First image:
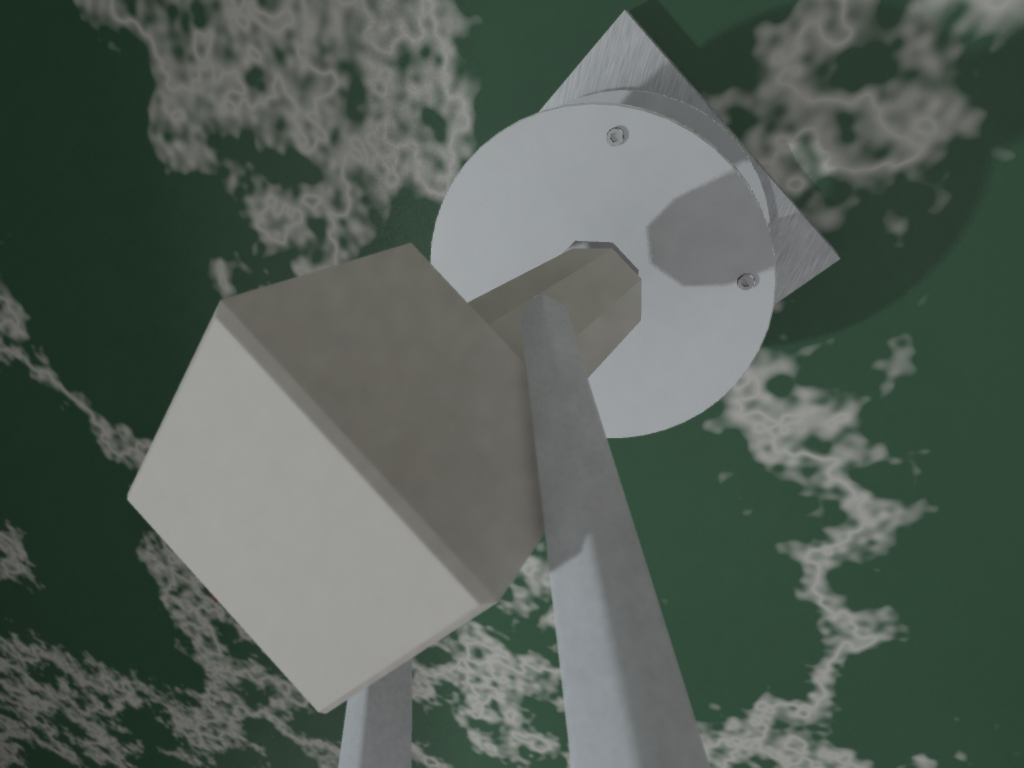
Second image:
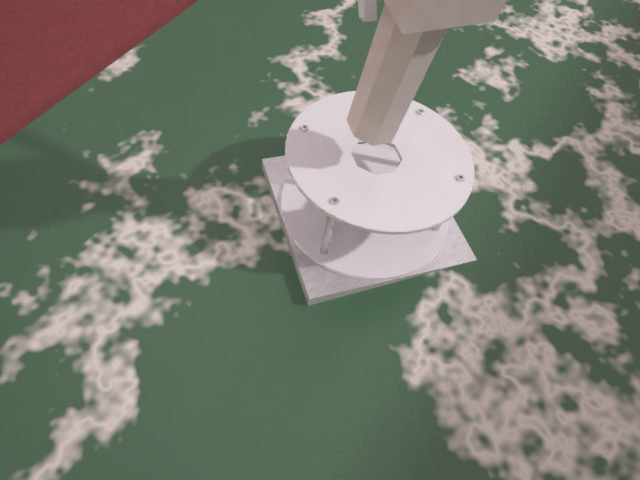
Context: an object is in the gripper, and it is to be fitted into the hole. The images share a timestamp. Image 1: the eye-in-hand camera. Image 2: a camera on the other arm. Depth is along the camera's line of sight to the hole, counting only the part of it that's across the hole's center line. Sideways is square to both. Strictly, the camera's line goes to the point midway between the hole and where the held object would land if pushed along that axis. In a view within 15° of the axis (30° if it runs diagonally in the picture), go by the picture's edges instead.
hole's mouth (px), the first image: [592, 285]
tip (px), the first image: [593, 297]
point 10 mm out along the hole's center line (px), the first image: [585, 297]
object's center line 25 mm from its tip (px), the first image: [557, 325]
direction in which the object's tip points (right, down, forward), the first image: [0.43, -0.37, 0.82]
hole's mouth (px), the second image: [376, 155]
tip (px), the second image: [372, 123]
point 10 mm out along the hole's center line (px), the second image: [380, 141]
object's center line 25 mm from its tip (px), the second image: [387, 88]
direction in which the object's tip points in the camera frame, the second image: [-0.18, 0.43, 0.88]
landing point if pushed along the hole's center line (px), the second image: [364, 157]
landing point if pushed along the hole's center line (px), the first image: [610, 268]

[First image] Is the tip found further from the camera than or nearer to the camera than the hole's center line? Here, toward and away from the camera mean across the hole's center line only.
nearer

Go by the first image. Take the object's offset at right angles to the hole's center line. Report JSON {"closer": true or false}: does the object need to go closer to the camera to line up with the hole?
{"closer": false}

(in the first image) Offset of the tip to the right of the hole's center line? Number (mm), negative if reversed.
1.8

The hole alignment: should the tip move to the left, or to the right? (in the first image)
left

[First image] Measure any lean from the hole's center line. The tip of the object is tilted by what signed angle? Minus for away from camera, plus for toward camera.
-2°

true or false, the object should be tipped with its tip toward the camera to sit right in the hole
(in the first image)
true

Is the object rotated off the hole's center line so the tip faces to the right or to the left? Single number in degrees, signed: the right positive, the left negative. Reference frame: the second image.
-5

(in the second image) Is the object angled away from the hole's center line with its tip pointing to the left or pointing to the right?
left

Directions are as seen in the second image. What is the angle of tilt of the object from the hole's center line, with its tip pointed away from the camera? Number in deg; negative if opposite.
7

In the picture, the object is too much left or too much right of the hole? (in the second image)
Too much left

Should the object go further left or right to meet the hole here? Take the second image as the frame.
right

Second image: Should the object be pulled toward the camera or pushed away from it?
pushed

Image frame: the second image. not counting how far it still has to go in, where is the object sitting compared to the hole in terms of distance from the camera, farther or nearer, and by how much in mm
nearer, 4.4 mm
